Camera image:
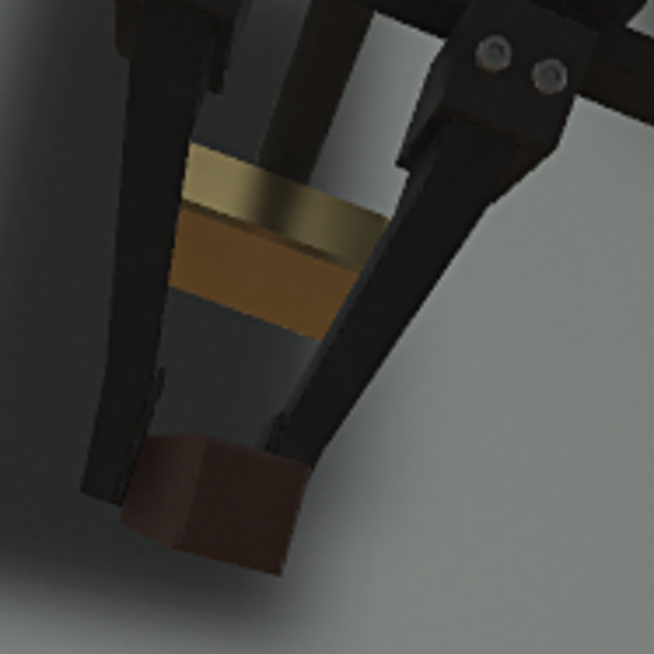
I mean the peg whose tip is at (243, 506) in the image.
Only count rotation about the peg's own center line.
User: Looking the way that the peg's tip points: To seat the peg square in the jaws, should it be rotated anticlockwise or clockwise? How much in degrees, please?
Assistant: 5° anticlockwise
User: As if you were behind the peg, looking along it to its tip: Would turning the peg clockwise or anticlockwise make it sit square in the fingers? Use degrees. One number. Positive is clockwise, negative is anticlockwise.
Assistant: -5
